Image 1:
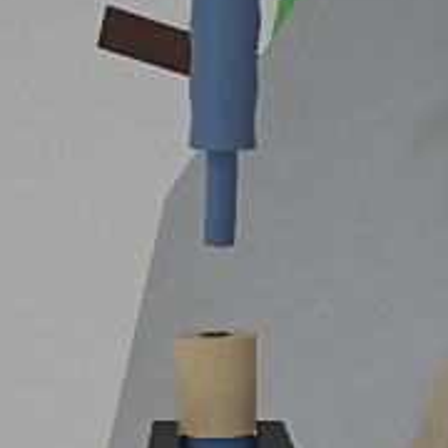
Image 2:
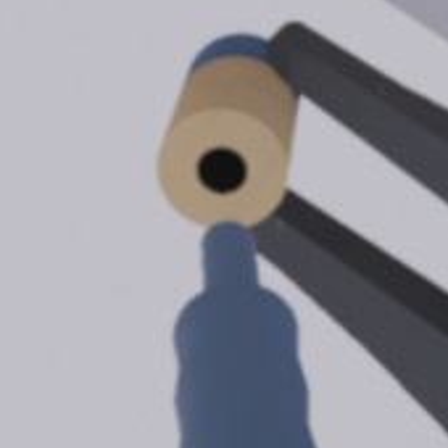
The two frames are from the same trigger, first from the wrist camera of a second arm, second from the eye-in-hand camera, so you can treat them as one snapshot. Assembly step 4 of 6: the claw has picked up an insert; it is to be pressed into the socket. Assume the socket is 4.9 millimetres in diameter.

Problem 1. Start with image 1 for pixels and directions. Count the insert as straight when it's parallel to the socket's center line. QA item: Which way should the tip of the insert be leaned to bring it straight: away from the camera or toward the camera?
The tip should be leaned 9° toward the camera.

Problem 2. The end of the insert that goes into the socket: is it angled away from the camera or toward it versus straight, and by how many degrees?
Away from the camera, 9°

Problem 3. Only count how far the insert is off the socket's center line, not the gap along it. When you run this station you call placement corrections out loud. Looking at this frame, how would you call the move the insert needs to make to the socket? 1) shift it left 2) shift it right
1

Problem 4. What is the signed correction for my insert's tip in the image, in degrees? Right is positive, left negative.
2°

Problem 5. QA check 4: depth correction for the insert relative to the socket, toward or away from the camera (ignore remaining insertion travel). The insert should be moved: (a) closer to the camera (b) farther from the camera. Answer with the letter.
b

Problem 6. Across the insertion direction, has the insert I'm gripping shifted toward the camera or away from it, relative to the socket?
It has shifted toward the camera.
